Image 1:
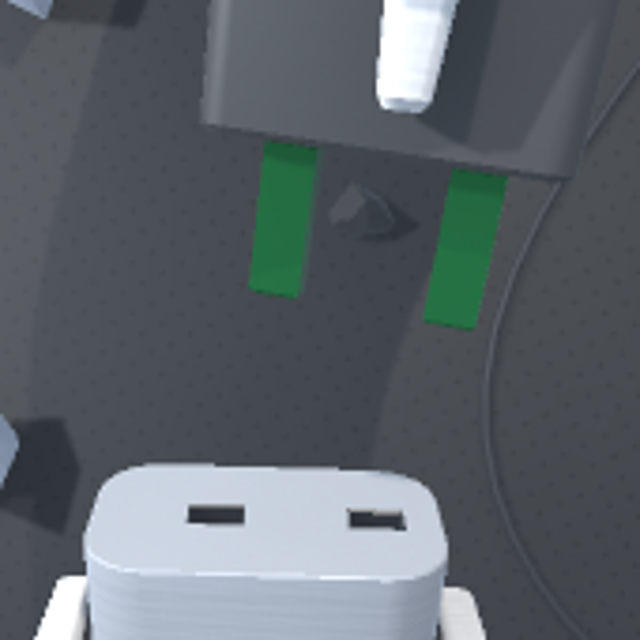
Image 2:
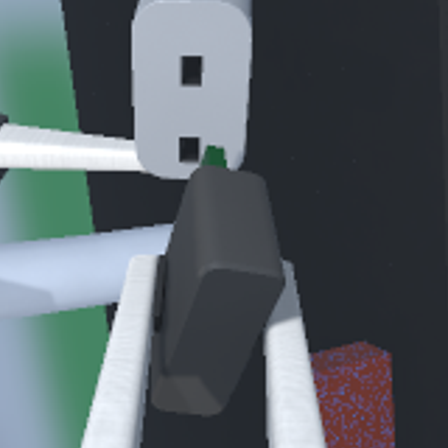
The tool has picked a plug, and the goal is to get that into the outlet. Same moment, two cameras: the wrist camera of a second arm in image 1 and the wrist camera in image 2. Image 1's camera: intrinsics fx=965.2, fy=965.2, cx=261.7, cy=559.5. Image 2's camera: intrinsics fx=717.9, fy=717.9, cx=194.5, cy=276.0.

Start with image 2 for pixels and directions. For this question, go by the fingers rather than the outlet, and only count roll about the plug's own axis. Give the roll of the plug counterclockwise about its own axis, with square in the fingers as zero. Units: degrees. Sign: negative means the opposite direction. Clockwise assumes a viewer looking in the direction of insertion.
-15

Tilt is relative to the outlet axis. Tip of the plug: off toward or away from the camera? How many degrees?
Toward, 5°

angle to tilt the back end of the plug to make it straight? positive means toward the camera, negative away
+5°

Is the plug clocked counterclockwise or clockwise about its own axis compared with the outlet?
clockwise

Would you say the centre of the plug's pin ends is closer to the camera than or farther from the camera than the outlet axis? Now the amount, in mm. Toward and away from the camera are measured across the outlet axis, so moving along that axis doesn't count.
7 mm farther

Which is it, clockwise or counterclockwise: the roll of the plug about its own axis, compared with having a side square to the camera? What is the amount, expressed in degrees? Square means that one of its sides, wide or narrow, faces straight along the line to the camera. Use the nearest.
20 degrees clockwise
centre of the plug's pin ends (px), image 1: (361, 309)
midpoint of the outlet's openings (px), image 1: (296, 516)
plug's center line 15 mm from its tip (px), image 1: (382, 181)
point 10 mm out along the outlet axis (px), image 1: (299, 451)
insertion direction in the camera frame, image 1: [-0.02, 0.84, 0.54]
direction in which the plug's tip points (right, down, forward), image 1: [-0.12, 0.88, 0.46]
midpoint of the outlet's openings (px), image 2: (190, 112)
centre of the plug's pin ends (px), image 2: (198, 194)
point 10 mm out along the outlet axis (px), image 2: (188, 130)
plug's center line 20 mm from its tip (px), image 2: (204, 252)
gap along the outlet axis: 28 mm
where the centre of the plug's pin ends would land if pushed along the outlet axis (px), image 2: (202, 137)
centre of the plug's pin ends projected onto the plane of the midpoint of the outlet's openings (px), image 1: (345, 506)

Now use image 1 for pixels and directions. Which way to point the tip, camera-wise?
Away from the camera.

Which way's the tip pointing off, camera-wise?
Toward the camera.
